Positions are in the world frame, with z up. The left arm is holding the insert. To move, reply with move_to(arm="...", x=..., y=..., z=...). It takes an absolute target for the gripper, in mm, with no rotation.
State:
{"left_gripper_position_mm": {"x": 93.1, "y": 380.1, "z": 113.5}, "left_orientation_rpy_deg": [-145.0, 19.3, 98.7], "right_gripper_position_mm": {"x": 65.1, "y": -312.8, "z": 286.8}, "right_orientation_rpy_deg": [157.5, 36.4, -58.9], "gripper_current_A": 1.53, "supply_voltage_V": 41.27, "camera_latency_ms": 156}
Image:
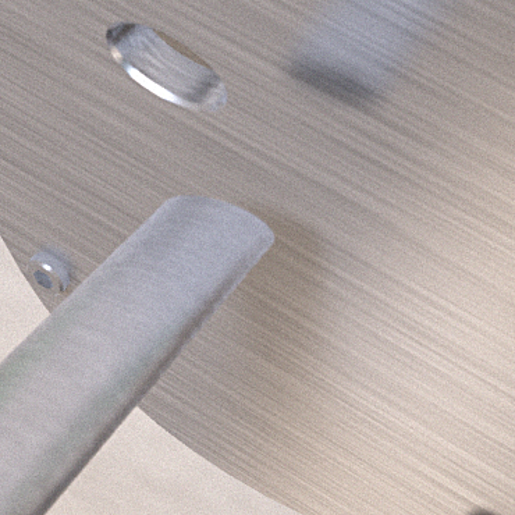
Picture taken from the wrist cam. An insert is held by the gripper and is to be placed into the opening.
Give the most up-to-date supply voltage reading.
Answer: 41.27 V
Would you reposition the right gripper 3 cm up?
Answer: move_to(arm="right", x=65.1, y=-312.8, z=316.8)
